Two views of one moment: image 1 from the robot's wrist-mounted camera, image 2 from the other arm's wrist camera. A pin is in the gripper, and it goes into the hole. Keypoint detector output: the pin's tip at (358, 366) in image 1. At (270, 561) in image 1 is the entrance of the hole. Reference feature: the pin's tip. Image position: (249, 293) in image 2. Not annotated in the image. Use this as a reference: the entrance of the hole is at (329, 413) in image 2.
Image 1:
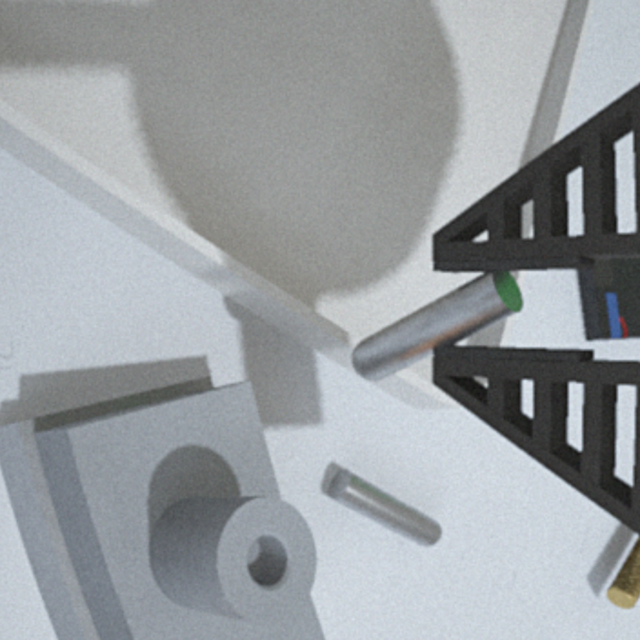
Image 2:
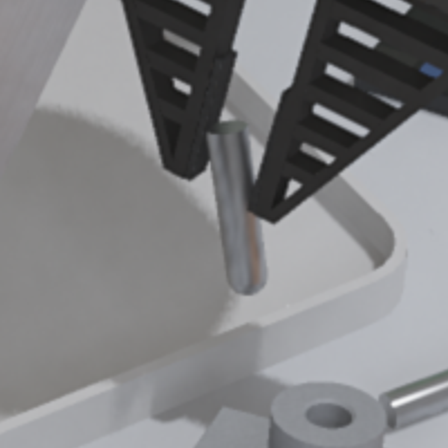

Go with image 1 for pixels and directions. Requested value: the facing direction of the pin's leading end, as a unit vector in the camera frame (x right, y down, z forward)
[-0.77, 0.40, 0.49]
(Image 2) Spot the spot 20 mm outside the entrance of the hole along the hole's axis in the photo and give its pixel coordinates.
(342, 302)
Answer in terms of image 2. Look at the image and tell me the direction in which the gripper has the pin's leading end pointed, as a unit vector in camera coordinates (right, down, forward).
[0.09, 0.87, 0.49]
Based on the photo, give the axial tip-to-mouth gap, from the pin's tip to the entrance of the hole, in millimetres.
2.3
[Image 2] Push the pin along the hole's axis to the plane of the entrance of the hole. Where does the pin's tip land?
(249, 305)
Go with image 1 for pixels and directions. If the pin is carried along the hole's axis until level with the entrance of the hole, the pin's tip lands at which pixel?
(348, 368)
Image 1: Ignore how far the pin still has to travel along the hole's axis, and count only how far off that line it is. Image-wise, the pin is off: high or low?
High
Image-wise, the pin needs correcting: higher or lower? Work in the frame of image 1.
Lower
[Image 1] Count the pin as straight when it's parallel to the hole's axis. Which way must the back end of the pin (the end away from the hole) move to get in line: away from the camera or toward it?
Away from the camera
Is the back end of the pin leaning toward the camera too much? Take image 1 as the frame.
Yes
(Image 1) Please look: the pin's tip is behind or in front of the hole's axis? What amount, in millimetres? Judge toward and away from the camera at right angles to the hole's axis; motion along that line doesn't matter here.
20.0 mm behind
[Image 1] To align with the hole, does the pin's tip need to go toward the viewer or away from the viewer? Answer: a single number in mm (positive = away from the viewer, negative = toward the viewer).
-20.0
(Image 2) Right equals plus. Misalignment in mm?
-14.8 mm
